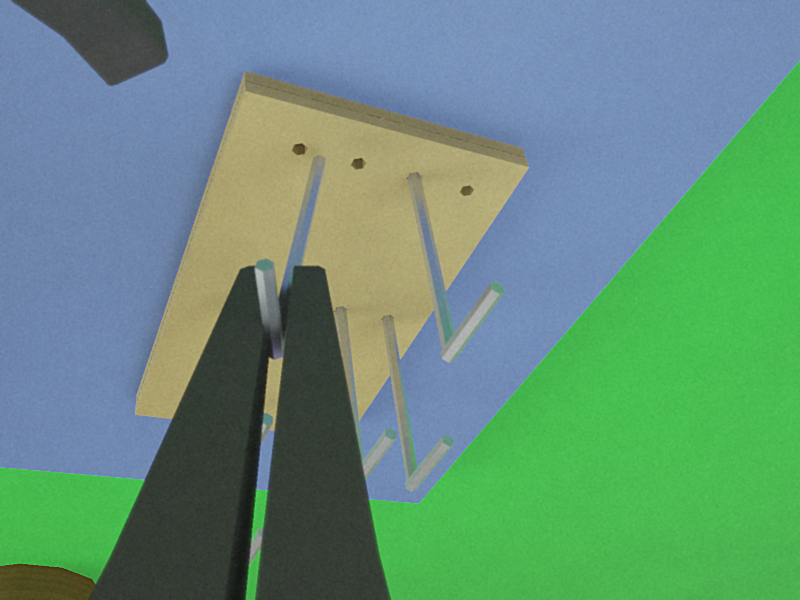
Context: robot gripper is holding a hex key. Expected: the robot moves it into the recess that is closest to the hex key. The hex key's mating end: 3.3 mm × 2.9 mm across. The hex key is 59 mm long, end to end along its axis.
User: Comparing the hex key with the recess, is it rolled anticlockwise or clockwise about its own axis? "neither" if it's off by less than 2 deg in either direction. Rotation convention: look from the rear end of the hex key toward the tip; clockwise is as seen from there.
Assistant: Anticlockwise
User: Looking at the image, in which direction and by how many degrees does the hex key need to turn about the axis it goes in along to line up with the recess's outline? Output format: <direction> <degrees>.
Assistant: clockwise 22
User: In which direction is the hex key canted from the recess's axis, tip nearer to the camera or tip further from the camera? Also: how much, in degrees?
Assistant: Further, 4 deg
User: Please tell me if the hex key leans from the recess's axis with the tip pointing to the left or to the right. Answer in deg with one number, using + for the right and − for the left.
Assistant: 12
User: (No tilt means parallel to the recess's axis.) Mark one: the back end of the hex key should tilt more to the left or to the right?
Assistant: right
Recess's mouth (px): (299, 149)
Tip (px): (319, 159)
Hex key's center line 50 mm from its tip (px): (282, 316)
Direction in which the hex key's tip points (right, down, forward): [0.07, -0.70, 0.71]
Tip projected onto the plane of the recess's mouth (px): (318, 147)
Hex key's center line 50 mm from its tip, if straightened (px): (337, 328)
